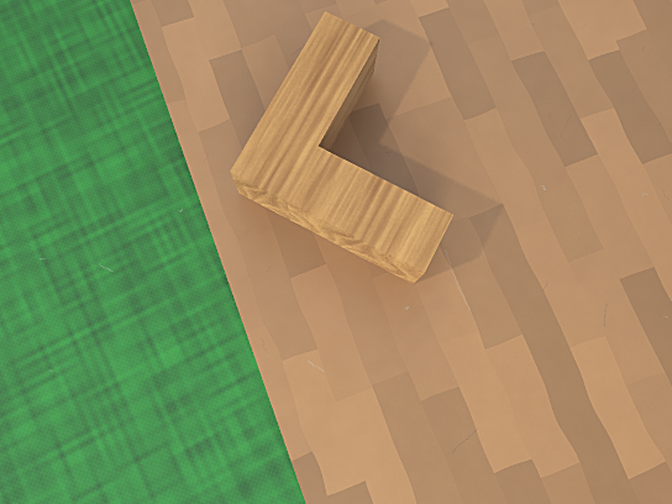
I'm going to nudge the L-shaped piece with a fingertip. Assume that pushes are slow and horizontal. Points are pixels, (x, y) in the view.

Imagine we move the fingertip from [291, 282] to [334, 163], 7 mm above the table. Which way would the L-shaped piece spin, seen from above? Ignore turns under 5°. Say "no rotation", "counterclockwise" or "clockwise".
no rotation
